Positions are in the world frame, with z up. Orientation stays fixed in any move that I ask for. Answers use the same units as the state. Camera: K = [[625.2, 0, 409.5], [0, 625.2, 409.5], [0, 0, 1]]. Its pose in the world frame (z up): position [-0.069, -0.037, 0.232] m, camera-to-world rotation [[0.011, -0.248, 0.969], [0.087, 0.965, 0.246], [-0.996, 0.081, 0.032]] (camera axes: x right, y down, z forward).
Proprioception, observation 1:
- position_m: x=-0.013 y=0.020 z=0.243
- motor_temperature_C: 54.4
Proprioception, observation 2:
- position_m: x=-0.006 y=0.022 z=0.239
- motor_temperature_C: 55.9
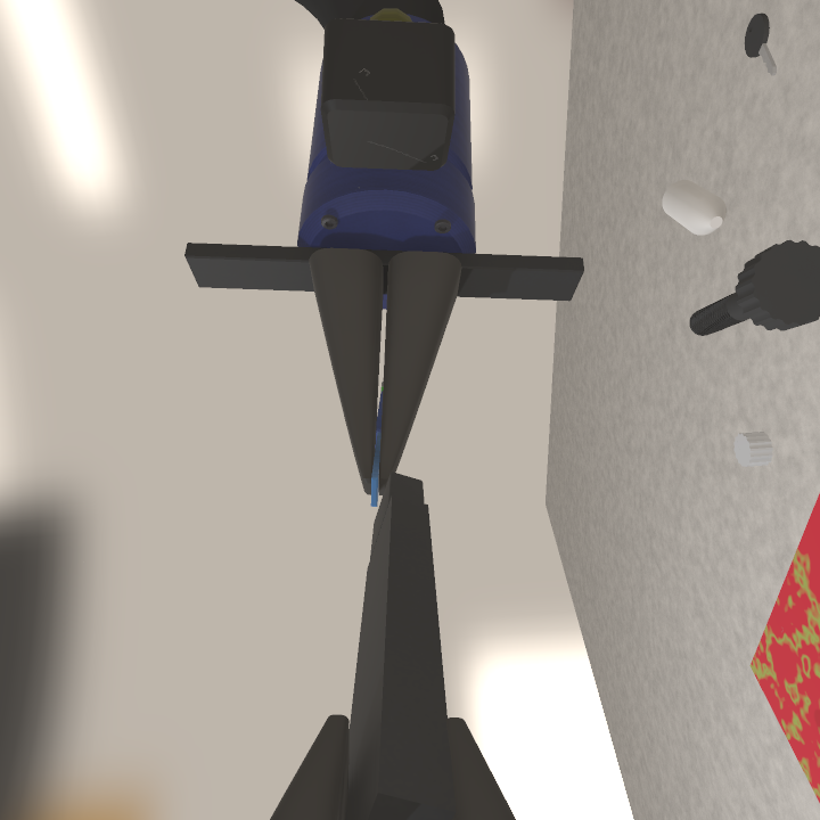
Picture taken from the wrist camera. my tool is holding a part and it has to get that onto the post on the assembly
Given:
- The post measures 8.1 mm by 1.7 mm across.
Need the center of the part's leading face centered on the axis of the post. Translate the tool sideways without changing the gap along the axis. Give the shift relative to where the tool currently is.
x=0.000 y=0.002 z=0.006
